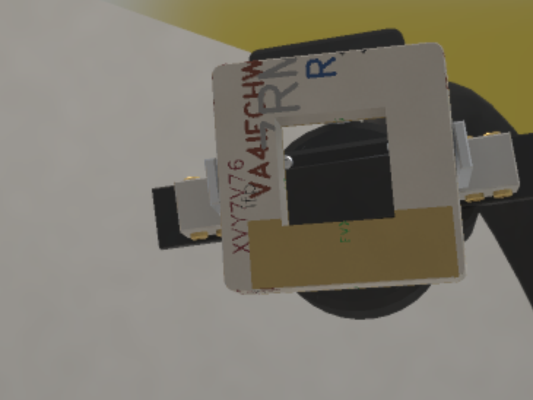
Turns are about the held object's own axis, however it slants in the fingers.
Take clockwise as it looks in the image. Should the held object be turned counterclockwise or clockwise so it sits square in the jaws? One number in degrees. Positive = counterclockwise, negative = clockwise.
4

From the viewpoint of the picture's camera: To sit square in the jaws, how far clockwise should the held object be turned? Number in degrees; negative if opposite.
-4

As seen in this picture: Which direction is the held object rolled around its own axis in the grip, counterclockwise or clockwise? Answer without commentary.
clockwise
